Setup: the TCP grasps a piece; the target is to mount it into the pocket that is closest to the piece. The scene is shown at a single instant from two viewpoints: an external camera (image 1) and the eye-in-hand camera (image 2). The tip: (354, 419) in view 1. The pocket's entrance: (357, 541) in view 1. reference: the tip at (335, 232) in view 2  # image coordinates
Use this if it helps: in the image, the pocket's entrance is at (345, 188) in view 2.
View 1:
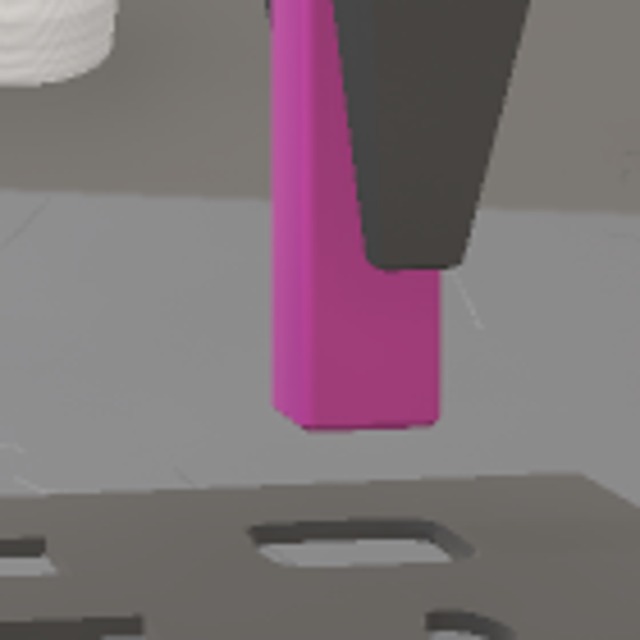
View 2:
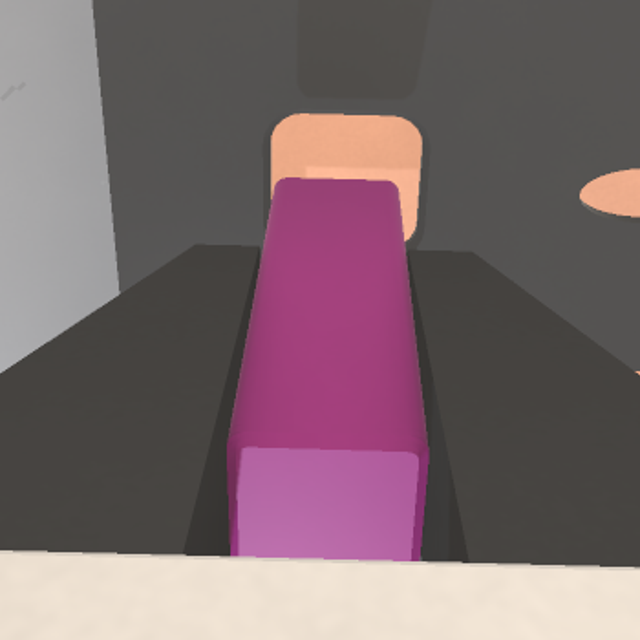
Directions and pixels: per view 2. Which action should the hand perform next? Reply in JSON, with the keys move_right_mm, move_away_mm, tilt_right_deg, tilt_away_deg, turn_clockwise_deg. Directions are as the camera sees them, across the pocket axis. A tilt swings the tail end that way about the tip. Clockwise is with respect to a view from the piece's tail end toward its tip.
{"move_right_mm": 1.1, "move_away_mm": -0.1, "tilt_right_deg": 0, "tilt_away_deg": 0, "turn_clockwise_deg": 0}
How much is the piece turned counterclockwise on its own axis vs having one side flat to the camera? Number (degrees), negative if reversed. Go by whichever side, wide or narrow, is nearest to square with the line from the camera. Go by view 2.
0.3
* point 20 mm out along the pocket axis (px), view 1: (358, 351)
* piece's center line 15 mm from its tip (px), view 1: (355, 275)
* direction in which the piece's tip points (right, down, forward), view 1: [0.03, 0.98, 0.18]
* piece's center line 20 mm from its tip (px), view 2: (332, 322)
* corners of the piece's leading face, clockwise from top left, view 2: (280, 180), (392, 183), (387, 280), (281, 277)
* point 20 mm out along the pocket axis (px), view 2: (344, 261)
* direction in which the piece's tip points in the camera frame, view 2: [0.02, -0.45, 0.90]
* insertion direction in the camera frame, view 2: [0.01, -0.45, 0.90]
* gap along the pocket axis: 12.7 mm
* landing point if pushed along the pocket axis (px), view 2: (336, 188)
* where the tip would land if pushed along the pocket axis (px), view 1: (354, 539)
